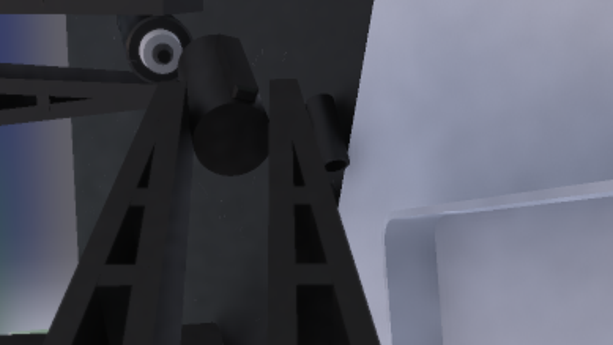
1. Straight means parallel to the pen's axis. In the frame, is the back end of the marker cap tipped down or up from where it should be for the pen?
down

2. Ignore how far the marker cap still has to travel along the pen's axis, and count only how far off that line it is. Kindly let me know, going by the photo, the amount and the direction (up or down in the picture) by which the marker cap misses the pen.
Down, 1.8 mm

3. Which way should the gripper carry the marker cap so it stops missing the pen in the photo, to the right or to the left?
It should carry it to the left.
